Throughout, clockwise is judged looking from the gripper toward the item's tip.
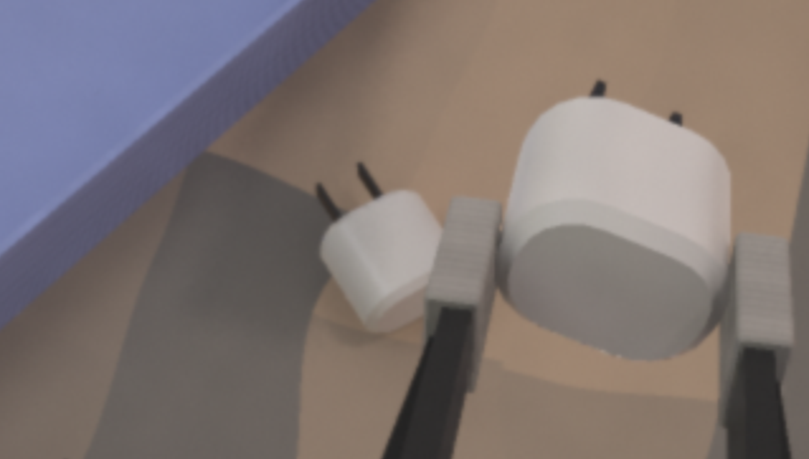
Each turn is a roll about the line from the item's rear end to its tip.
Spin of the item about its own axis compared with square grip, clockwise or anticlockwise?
Clockwise
